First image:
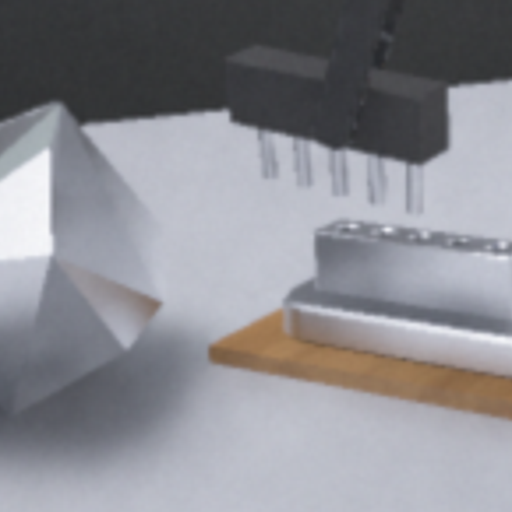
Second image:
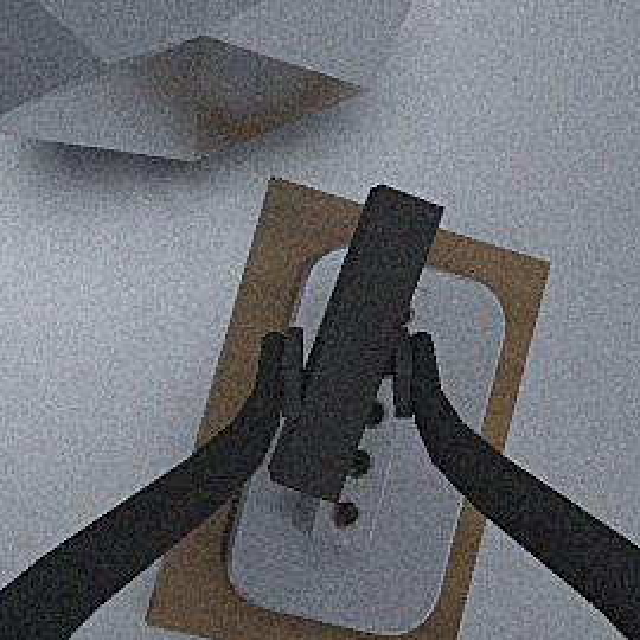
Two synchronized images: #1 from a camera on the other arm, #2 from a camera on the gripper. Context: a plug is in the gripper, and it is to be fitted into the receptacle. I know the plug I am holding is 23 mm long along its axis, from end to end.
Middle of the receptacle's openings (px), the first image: (421, 237)
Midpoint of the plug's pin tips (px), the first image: (341, 193)
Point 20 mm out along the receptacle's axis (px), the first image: (418, 131)
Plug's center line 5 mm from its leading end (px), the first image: (339, 167)
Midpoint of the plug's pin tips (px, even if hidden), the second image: (341, 333)
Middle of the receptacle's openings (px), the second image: (373, 413)
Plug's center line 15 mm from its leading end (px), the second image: (352, 339)
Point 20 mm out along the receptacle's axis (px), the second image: (412, 424)
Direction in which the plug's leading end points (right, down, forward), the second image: [-0.11, 0.03, 0.99]
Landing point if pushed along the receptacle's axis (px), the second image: (325, 332)
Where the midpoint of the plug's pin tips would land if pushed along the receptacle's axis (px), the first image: (344, 246)

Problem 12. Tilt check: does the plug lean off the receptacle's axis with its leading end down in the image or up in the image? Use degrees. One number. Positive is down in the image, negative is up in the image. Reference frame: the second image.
-3.6

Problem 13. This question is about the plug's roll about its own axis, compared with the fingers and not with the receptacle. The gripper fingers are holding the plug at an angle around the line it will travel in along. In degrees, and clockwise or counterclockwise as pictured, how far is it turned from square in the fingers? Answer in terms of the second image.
20.4 degrees, clockwise

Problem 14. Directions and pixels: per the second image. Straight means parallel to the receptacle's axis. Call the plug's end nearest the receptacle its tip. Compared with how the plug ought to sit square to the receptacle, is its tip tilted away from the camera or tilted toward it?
Away from the camera

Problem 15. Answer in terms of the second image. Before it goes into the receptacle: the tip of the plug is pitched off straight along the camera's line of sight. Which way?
Away from the lens

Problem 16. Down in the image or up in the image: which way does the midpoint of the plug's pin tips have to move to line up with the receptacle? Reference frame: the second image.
Down

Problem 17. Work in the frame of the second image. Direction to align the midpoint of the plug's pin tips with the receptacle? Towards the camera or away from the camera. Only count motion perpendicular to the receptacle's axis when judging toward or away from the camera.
Away

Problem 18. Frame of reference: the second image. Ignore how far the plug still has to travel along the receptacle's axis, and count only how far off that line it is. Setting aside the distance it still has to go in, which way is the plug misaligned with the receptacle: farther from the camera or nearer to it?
Nearer

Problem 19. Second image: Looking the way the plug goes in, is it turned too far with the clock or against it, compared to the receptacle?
With it

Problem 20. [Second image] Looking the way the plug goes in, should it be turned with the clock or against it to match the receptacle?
Against it
